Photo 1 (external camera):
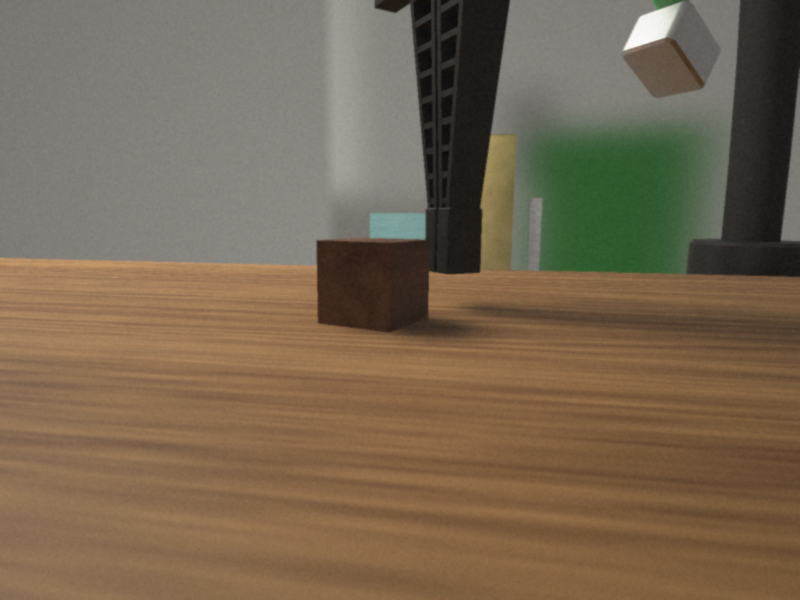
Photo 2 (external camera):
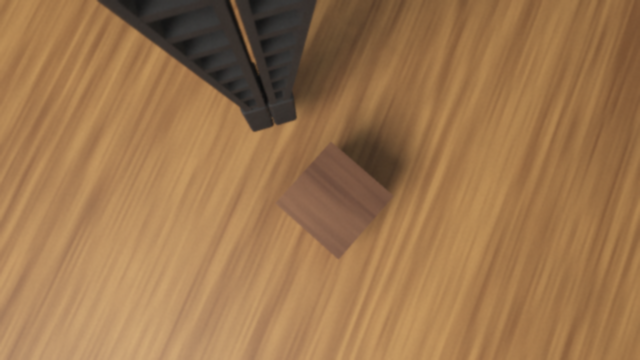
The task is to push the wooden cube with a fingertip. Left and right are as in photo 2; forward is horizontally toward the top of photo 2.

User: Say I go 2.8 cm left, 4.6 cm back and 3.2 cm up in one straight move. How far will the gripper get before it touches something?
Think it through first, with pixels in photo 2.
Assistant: Path of the gripper's tip: (269, 106) to (166, 218)
Height above the table: 1.5 cm to 4.7 cm
Nothing is in the way.
Answer: All the way
